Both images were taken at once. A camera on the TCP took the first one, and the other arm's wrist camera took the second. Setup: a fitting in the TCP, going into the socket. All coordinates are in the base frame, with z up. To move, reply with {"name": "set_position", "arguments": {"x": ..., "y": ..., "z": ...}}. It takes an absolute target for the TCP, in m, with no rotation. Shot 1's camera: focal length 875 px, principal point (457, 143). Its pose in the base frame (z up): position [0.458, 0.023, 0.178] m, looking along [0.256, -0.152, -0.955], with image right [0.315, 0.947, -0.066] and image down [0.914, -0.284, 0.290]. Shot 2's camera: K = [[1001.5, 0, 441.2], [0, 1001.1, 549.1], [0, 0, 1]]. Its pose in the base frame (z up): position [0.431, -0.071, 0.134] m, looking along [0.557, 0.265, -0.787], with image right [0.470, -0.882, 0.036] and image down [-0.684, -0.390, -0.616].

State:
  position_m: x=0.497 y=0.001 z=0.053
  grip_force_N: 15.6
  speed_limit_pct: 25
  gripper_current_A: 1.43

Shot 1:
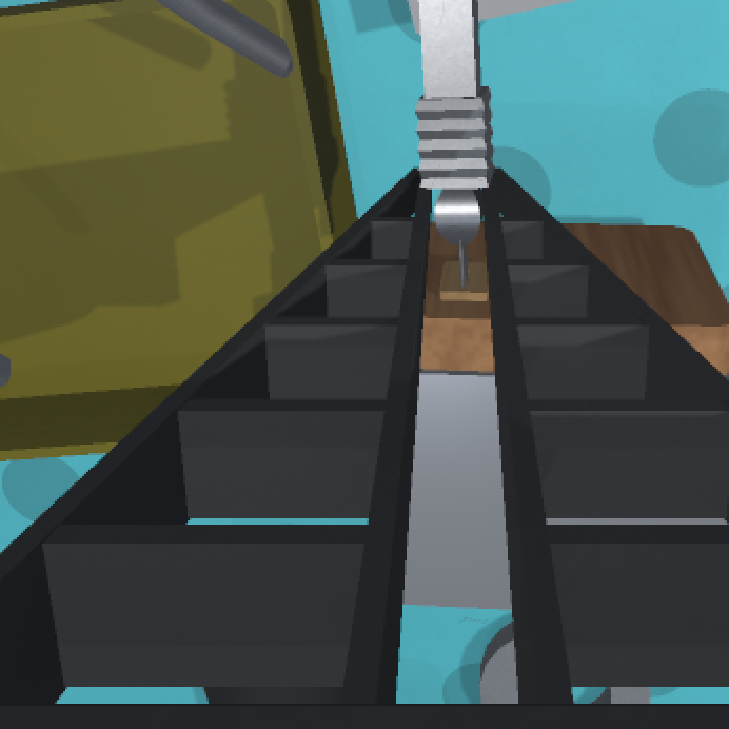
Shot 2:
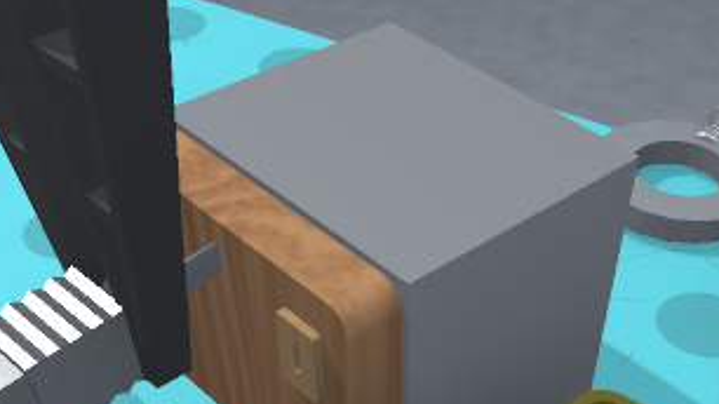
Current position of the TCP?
x=0.497 y=0.001 z=0.053
